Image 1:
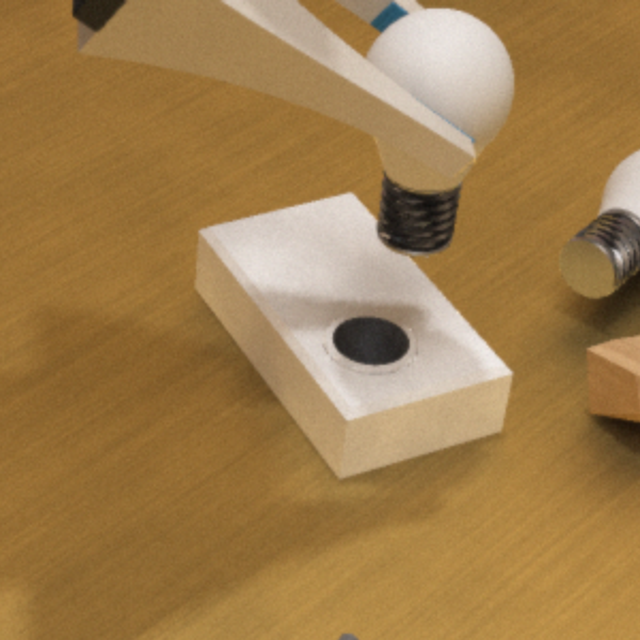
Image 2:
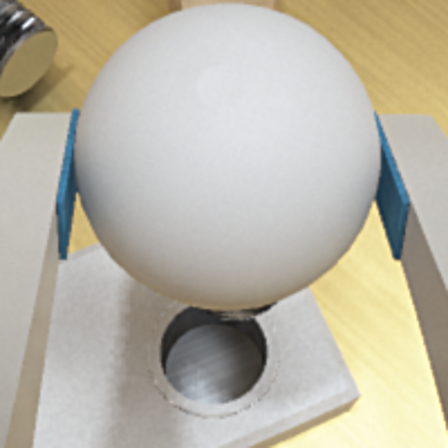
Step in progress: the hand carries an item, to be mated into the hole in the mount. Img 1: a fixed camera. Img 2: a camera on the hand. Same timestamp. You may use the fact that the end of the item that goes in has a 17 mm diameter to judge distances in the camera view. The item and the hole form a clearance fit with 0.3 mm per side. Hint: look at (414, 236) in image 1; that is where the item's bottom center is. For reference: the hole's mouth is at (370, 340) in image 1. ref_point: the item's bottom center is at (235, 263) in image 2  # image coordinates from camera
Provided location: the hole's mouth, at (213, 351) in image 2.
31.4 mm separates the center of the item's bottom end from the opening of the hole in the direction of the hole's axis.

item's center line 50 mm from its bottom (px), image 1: (445, 26)
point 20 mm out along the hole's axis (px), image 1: (380, 269)
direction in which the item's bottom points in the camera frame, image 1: [-0.05, 0.74, 0.67]
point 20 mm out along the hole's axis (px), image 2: (212, 323)
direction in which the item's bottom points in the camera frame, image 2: [0.13, 0.46, 0.88]
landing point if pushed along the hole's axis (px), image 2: (233, 318)
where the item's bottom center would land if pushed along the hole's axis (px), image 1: (396, 350)

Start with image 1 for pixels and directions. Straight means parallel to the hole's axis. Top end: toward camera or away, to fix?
toward

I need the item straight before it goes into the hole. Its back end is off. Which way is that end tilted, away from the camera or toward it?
Away from the camera.

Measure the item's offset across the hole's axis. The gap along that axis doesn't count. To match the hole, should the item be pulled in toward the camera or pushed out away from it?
Pushed out

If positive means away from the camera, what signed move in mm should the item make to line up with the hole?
+2.2 mm

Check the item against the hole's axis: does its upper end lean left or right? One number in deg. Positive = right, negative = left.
0
